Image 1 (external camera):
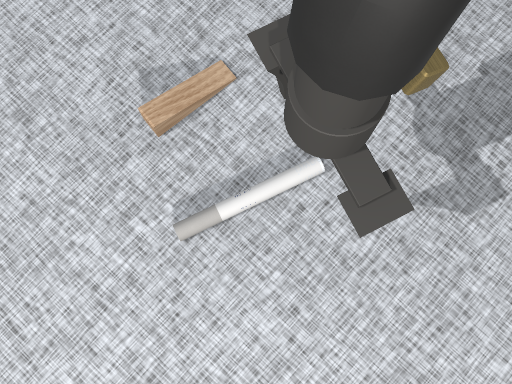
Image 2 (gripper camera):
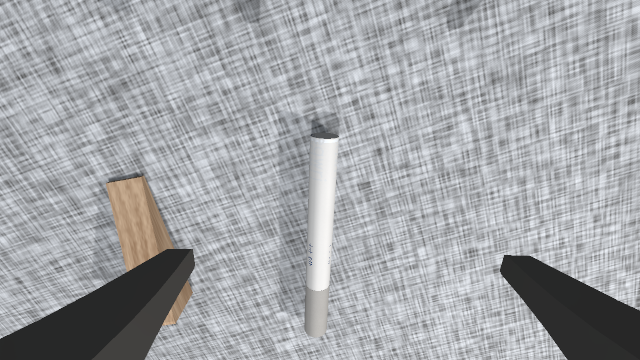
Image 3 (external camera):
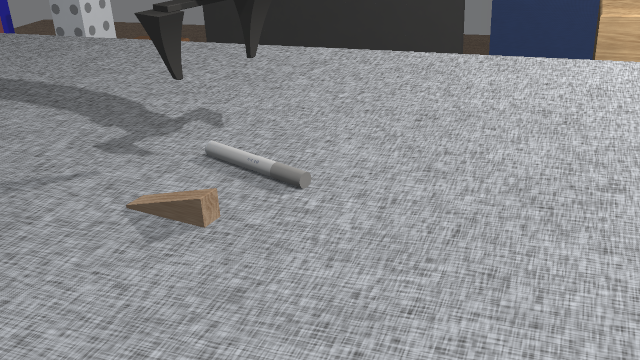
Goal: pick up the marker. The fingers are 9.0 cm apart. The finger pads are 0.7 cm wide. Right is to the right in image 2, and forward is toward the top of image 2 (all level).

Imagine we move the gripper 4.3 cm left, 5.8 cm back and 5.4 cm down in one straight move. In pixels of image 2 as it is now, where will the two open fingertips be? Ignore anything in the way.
(169, 288) and (339, 291)

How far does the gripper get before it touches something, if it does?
All the way

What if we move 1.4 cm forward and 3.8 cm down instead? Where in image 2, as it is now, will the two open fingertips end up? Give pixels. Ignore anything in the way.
(227, 168) and (454, 173)

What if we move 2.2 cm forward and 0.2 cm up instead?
(178, 191) and (524, 198)

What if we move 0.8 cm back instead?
(198, 280) and (496, 285)

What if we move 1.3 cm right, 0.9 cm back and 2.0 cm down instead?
(255, 243) and (500, 248)

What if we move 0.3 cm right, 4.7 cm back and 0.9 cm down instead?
(230, 350) and (470, 353)

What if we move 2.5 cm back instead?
(205, 324) and (484, 328)

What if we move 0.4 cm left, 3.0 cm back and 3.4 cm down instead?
(226, 268) and (433, 272)
